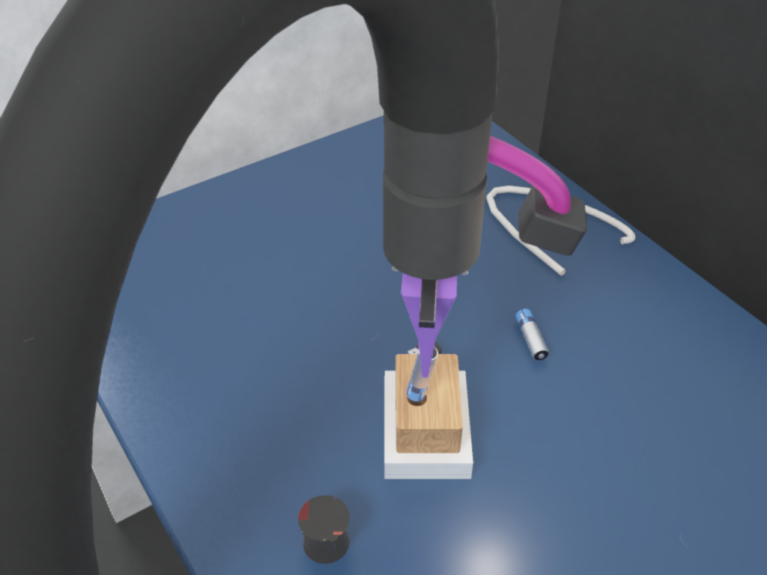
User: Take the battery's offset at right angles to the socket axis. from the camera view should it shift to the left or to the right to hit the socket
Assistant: to the right

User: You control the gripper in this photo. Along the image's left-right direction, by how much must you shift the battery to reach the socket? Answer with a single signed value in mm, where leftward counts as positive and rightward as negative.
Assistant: -1.3 mm

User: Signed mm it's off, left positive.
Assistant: 1.3 mm

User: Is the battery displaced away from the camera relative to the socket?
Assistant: Yes

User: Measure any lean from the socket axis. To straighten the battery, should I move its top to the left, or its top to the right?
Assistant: Top to the left

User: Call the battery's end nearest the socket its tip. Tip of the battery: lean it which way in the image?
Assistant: Right
